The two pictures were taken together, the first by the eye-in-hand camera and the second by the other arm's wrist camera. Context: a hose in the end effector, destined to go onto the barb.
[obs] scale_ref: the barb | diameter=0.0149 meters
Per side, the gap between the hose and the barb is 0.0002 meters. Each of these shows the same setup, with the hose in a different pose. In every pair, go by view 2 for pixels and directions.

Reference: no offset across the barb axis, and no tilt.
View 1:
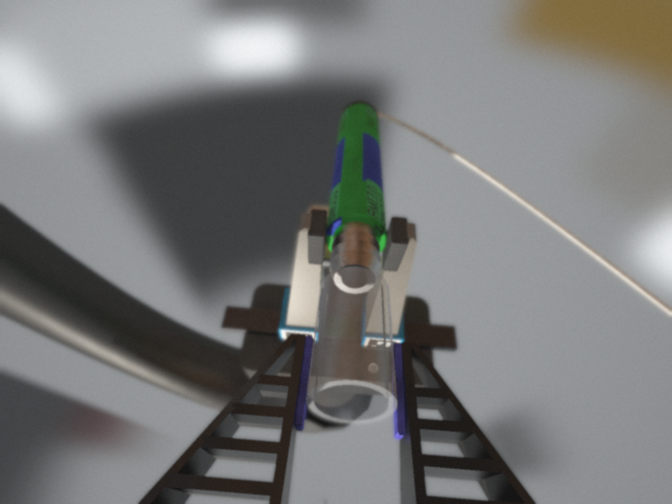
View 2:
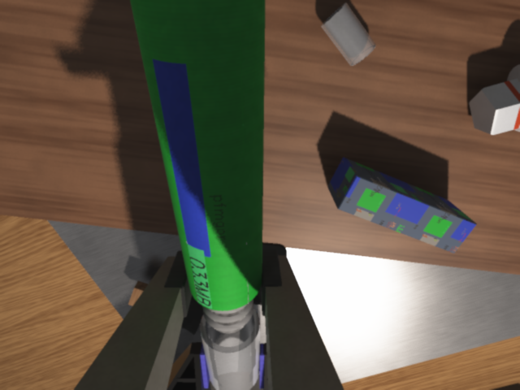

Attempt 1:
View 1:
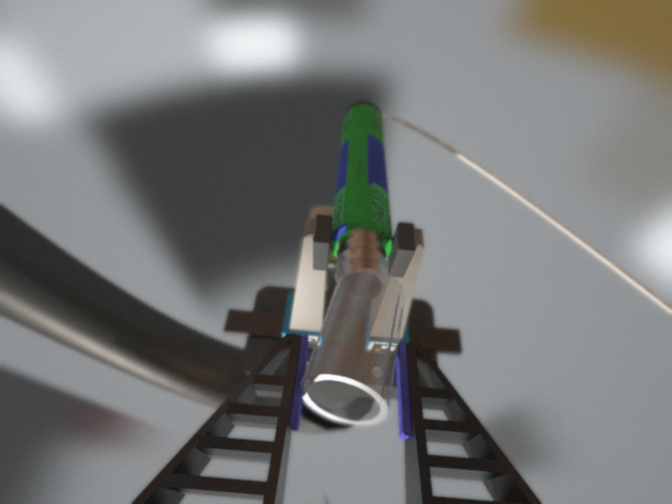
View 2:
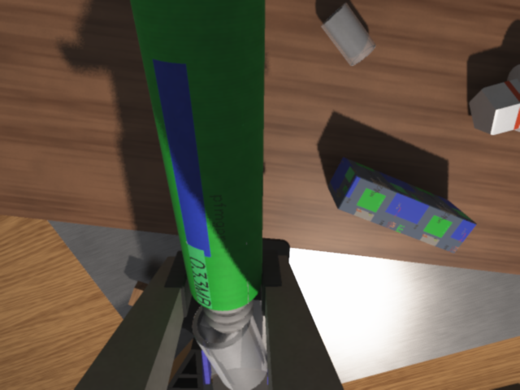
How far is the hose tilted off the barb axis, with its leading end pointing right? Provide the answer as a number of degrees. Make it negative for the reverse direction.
-11
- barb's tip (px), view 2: (229, 315)
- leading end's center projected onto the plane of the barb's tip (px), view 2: (220, 315)
